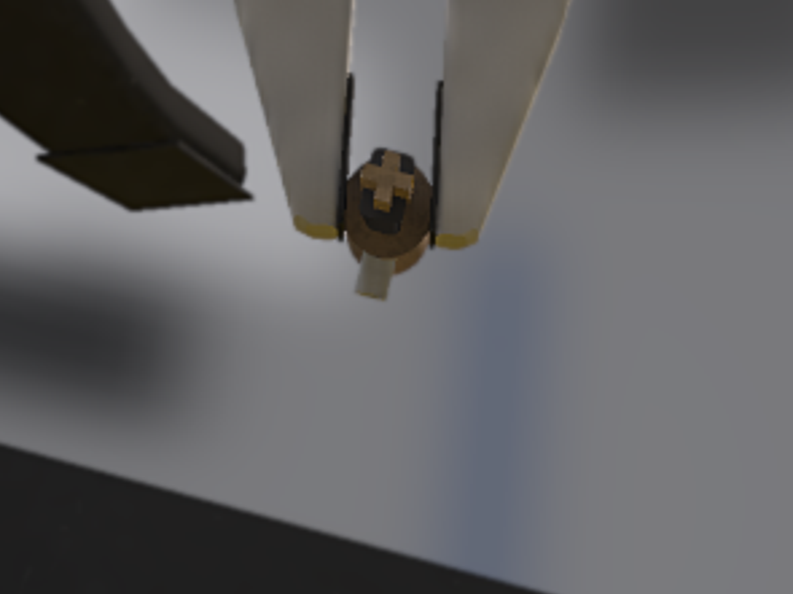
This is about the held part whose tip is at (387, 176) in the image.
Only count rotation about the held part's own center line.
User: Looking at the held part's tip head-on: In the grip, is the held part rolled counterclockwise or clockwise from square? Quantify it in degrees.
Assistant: clockwise, 10°
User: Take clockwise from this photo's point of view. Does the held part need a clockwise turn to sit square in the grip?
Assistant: no
